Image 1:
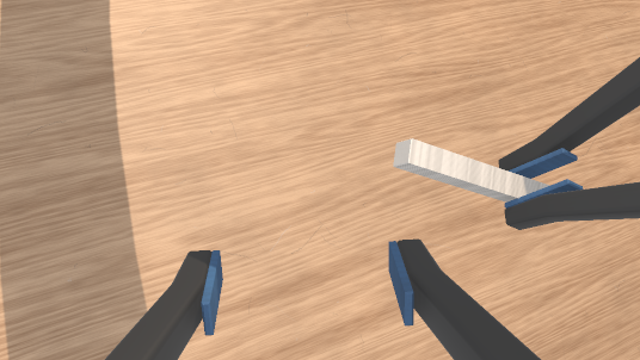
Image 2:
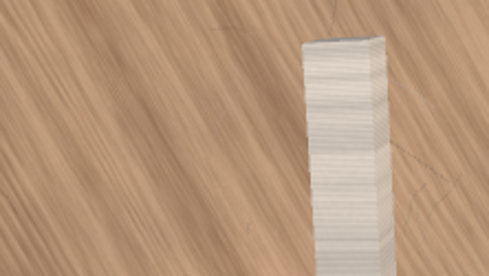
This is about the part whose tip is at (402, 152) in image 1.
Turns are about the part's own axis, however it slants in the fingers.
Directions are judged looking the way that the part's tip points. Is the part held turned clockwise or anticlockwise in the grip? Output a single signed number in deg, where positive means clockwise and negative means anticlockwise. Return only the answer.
-16
